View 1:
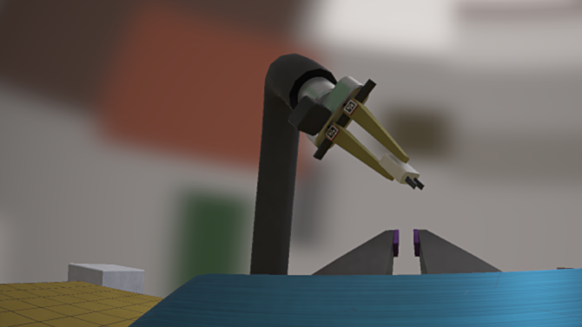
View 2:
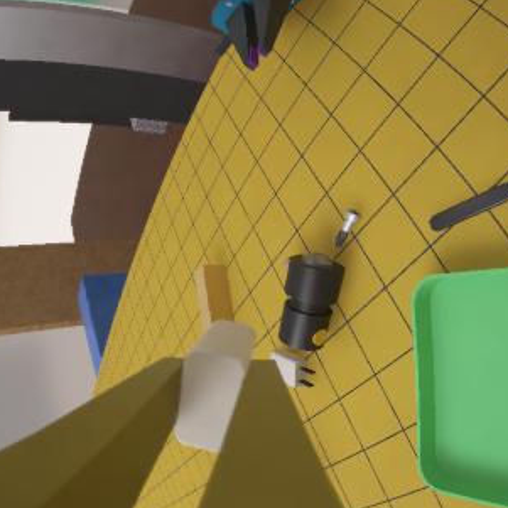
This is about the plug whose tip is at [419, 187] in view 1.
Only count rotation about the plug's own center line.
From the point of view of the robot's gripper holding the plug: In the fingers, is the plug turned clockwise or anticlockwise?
Clockwise
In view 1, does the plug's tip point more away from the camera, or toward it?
Toward
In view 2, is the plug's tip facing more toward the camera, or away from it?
Away
